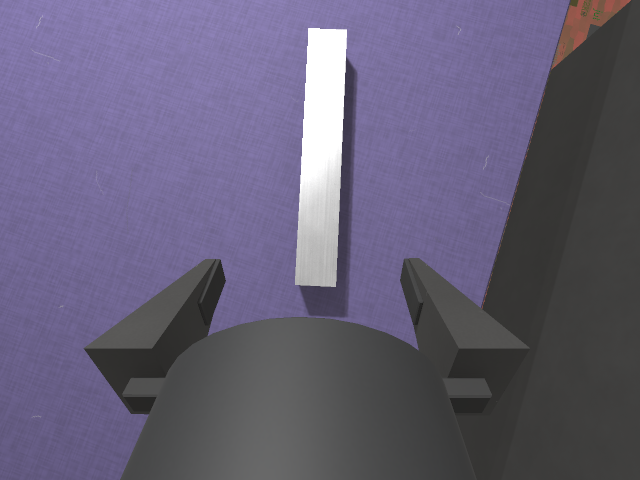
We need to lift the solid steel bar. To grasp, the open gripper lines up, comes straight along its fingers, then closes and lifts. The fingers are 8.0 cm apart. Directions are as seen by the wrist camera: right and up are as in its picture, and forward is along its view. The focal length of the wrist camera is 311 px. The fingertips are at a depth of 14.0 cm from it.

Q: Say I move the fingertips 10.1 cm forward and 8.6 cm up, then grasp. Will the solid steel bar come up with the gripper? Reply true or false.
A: true

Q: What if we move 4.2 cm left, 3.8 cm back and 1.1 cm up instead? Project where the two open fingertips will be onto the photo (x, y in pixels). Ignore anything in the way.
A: (57, 247) and (301, 246)

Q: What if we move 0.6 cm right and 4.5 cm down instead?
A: (237, 370) and (415, 370)
